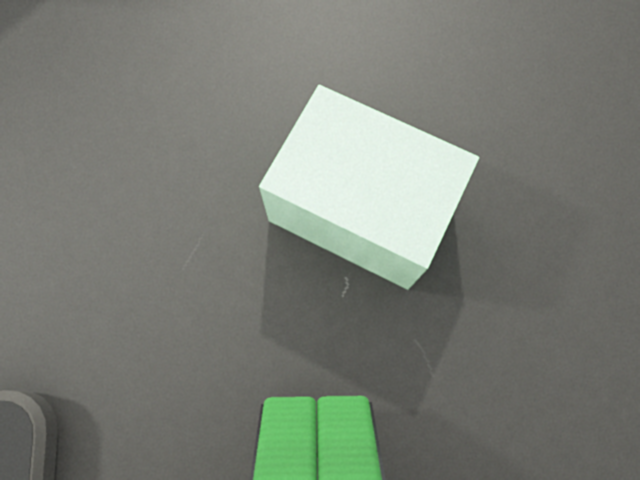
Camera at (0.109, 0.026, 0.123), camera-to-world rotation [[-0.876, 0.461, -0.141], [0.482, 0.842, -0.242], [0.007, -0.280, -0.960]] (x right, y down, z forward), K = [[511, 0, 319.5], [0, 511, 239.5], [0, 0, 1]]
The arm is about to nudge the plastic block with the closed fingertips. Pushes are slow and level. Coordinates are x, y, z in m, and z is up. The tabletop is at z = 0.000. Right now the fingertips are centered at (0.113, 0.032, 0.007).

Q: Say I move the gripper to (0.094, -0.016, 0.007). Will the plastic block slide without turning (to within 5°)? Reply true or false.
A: false

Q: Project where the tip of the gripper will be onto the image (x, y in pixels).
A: (289, 200)

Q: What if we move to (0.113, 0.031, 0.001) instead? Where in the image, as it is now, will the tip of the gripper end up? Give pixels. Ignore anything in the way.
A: (313, 415)
